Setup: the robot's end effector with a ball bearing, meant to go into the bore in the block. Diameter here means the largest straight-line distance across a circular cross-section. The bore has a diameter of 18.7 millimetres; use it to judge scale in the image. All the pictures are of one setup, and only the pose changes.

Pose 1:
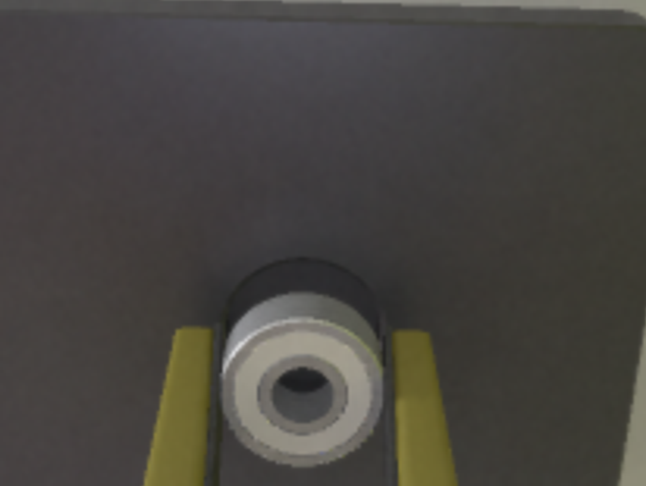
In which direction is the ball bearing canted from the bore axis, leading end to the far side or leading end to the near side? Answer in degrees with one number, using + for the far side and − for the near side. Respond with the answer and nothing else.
0
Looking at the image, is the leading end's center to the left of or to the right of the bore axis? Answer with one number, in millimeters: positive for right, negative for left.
0
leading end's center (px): [303, 366]

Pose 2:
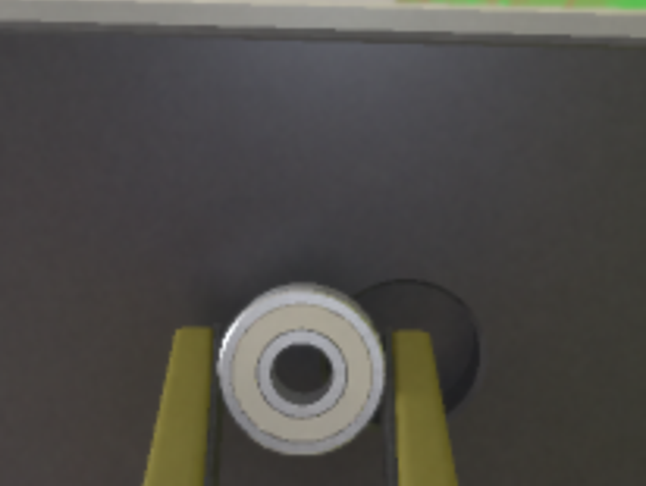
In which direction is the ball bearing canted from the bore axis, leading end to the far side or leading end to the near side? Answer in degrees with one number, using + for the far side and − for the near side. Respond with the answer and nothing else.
11
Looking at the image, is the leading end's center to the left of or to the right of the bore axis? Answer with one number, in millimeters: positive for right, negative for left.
-12
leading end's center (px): [303, 363]

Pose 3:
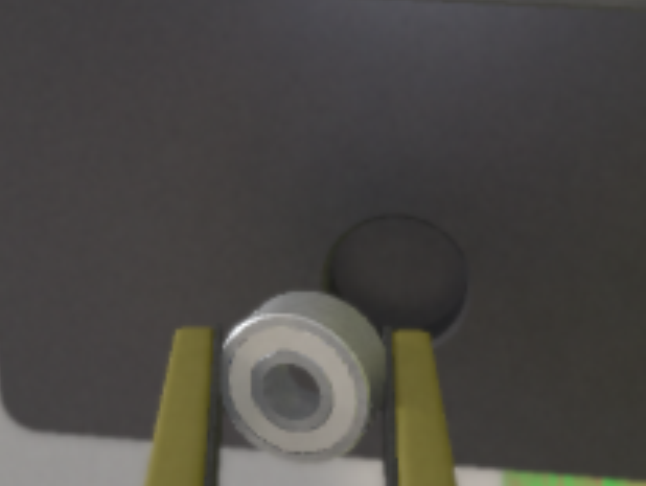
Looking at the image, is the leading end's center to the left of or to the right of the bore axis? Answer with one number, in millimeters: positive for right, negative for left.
-7
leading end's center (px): [314, 366]

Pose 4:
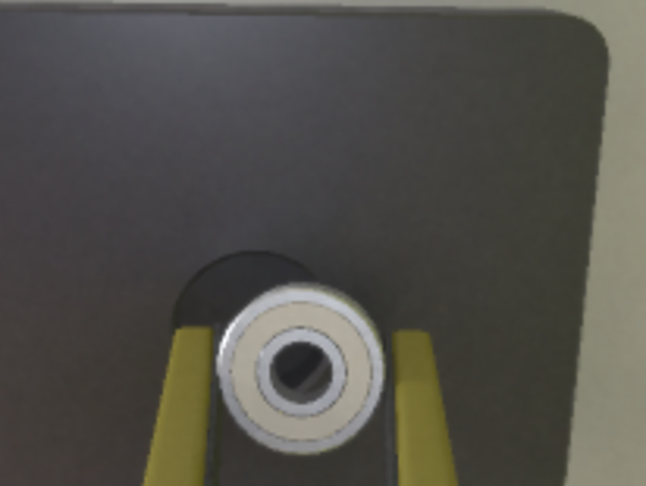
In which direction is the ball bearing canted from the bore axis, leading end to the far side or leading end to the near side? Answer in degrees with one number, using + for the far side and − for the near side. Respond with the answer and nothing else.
14
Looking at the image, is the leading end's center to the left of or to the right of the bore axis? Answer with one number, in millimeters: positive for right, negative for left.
5
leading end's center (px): [304, 362]

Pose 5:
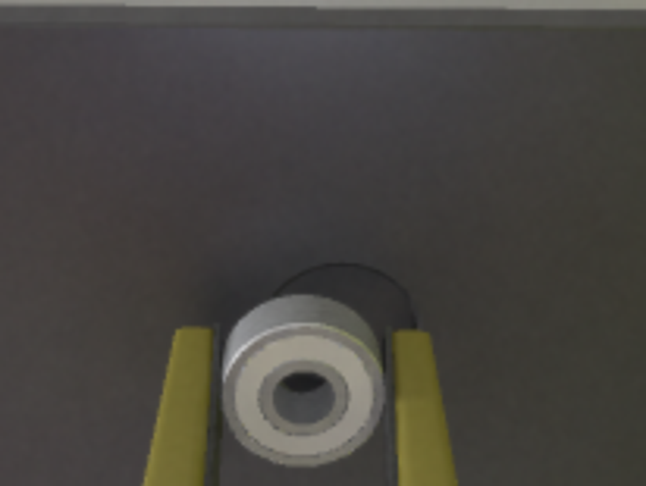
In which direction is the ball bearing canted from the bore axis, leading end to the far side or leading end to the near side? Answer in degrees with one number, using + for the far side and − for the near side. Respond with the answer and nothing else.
-2
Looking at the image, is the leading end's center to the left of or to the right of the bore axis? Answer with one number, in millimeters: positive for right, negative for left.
-5
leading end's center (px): [301, 366]

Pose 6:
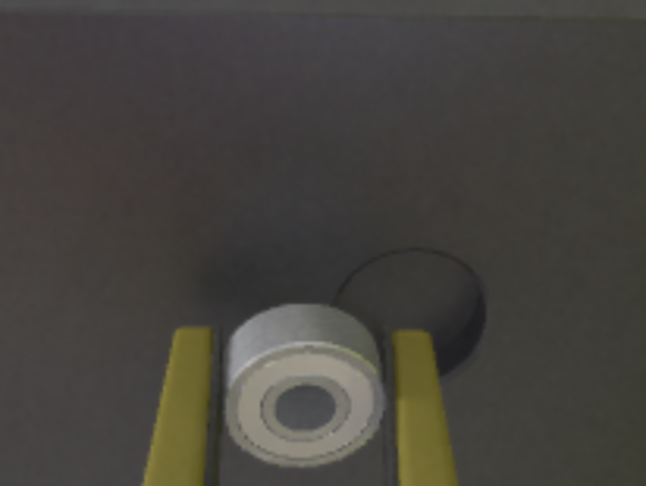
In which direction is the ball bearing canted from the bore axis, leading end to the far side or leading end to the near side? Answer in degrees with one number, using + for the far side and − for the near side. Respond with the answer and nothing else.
-7
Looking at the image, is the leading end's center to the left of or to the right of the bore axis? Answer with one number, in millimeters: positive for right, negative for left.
-14
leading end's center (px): [300, 367]

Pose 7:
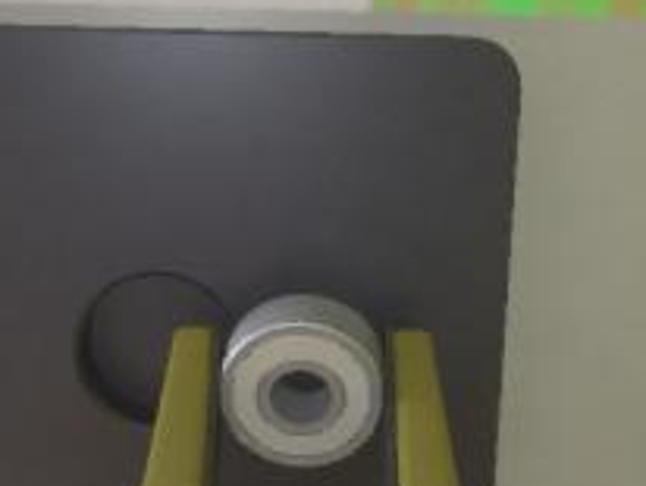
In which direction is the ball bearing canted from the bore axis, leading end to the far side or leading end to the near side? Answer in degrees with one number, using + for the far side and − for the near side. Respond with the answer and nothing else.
-13
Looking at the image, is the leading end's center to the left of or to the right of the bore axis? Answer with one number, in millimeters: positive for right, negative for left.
17
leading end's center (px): [304, 366]

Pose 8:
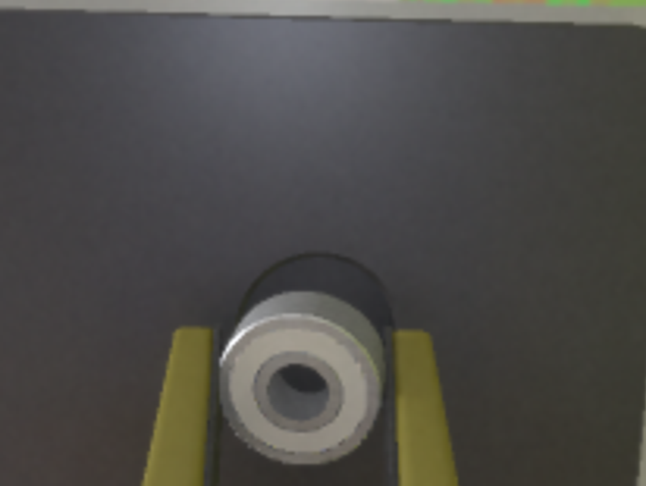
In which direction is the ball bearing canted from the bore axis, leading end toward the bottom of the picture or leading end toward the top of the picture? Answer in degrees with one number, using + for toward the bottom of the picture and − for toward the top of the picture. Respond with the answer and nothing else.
-10
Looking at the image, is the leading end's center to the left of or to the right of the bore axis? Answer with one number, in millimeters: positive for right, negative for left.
-1
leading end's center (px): [307, 366]
